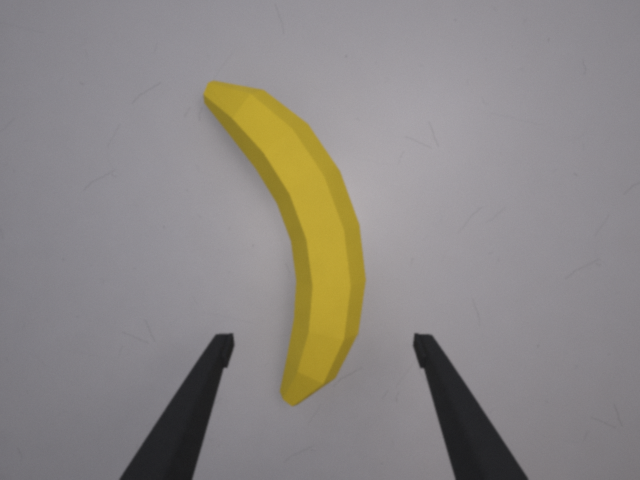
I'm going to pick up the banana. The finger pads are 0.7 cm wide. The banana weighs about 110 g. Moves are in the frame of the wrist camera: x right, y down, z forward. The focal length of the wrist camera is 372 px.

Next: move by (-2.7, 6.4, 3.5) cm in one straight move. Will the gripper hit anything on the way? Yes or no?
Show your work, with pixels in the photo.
Path of the gripper's tip: (323, 338) to (273, 436)
Height above the table: 3.6 cm to 0.6 cm
Nothing is in the way.
Answer: No

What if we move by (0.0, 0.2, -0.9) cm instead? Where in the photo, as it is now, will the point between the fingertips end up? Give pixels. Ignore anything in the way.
(323, 349)
